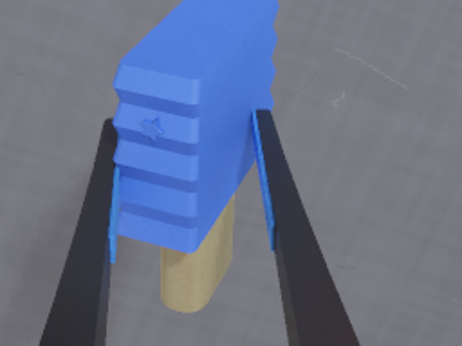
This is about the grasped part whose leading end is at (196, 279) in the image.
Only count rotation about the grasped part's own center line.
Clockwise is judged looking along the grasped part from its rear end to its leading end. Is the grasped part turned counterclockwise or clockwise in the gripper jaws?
Clockwise
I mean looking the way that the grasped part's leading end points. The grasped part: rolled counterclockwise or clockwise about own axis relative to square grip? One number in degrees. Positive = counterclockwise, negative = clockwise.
-25
